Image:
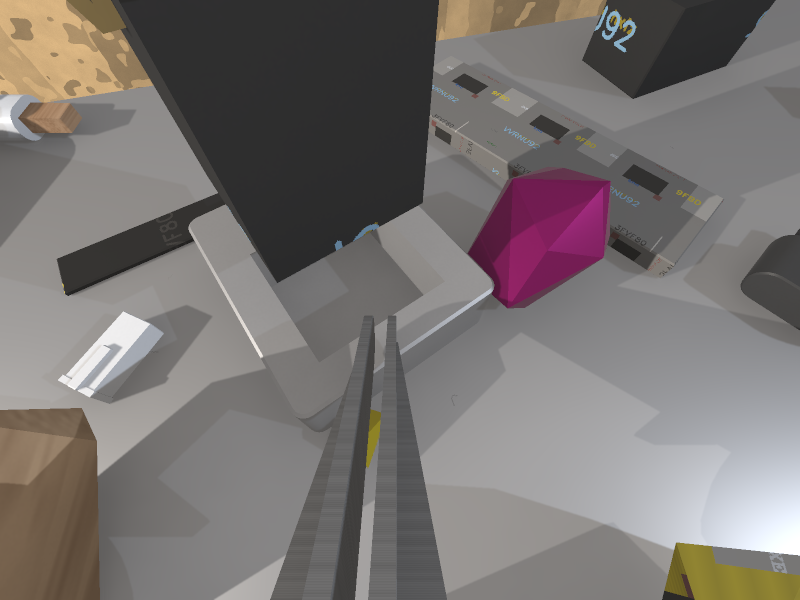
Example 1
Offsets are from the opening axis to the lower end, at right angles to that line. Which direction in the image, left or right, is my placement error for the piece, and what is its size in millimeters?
Left, 3.8 mm
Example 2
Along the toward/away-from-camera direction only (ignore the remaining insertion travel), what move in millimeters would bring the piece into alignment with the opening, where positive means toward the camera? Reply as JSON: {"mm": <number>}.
{"mm": 9.7}
